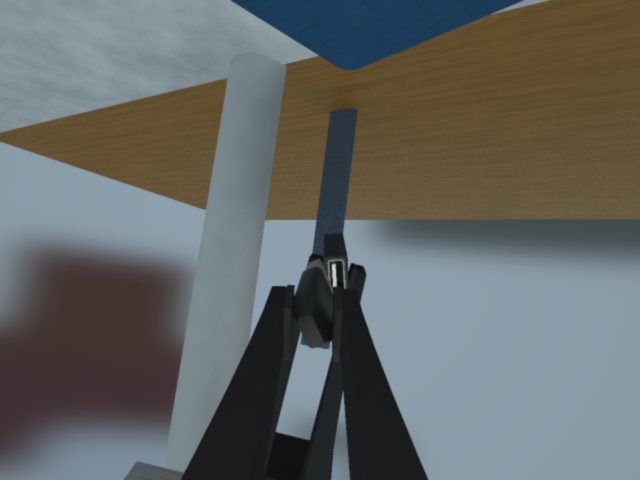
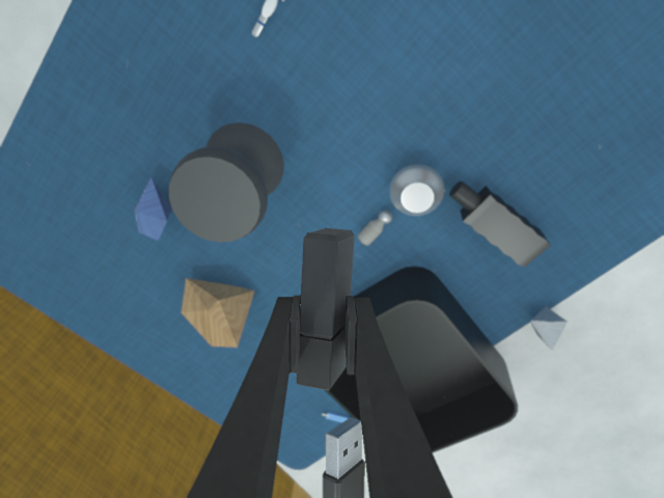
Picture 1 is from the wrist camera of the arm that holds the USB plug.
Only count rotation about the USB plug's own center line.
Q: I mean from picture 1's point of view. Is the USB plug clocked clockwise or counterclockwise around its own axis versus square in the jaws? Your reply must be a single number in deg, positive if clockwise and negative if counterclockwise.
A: -26
